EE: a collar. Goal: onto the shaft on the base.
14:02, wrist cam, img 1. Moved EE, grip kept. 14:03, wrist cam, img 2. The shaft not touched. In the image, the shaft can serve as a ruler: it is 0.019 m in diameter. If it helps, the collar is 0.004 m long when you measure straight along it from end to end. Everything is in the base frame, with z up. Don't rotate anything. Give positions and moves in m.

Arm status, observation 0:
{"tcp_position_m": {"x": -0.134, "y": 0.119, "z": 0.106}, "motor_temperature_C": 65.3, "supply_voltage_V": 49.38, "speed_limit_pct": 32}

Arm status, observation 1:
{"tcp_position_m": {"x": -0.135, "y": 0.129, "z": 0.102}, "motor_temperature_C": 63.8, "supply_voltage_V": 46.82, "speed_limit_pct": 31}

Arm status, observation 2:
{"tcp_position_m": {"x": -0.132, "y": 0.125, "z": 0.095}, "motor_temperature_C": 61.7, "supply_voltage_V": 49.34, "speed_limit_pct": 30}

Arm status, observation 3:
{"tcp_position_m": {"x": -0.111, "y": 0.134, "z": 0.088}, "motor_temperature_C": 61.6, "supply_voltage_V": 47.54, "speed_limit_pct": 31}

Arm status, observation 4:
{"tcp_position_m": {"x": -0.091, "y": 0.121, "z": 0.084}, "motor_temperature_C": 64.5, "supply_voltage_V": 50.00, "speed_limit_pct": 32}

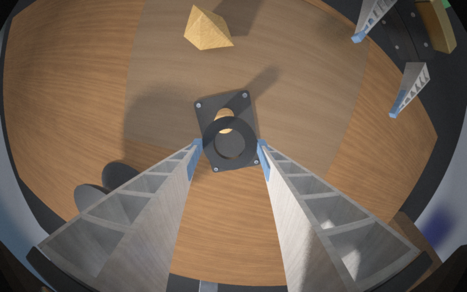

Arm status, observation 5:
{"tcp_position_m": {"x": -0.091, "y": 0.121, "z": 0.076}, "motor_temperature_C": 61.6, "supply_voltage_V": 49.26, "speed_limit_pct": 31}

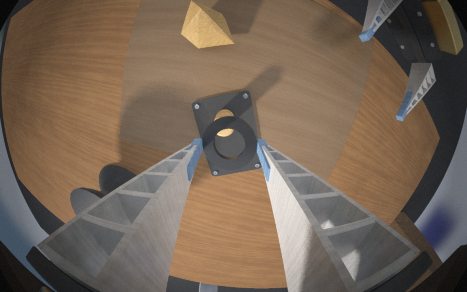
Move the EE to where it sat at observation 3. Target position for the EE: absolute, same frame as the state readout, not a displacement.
{"x": -0.111, "y": 0.134, "z": 0.088}
